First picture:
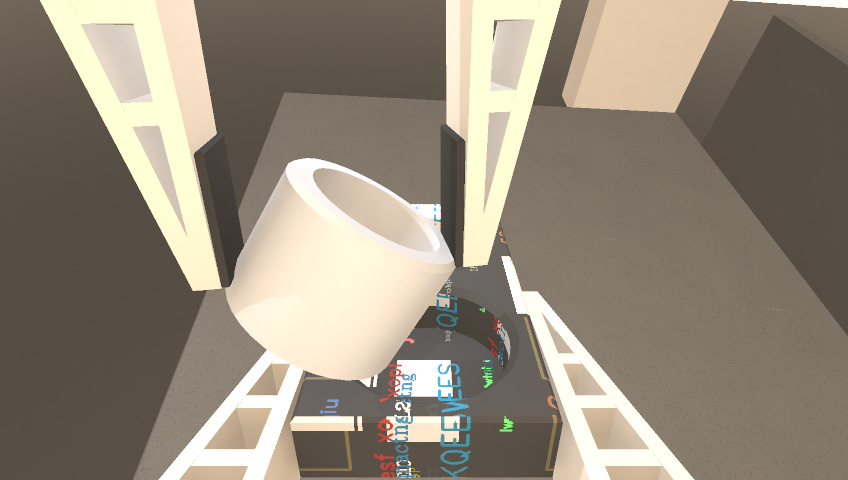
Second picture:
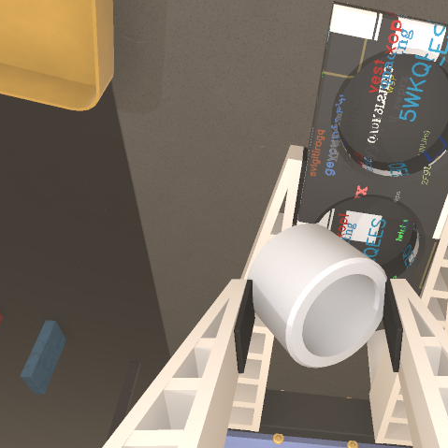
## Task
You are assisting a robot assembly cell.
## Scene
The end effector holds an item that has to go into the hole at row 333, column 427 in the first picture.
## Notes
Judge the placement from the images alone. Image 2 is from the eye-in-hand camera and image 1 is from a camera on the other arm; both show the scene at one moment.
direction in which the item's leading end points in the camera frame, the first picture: [-0.53, 0.80, 0.27]
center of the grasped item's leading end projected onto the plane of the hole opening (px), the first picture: (320, 355)
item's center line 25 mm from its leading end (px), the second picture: (341, 315)
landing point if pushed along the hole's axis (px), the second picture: (298, 255)

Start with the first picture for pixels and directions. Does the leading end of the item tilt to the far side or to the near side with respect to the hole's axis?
near side

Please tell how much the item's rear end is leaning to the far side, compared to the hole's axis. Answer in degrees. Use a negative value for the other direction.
+4
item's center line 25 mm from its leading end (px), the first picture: (377, 210)

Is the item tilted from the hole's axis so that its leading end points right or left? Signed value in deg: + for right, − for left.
-33

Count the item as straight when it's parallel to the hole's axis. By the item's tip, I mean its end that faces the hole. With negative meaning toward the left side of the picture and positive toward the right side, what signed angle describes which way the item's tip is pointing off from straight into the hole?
-33°
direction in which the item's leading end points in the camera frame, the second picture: [-0.56, -0.38, 0.73]

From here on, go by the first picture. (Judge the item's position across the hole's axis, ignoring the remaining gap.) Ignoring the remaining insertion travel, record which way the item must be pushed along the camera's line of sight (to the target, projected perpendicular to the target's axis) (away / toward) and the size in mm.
Away, 4.0 mm

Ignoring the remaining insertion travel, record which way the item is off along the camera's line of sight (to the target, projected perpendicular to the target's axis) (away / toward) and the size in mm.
Toward, 4.0 mm
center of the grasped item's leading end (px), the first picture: (314, 312)
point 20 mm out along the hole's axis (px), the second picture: (372, 283)
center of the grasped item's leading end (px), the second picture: (297, 274)
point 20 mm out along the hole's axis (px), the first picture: (427, 256)
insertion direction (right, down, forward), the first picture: [0.00, 0.88, 0.47]
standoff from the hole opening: 11.1 mm
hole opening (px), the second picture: (366, 247)
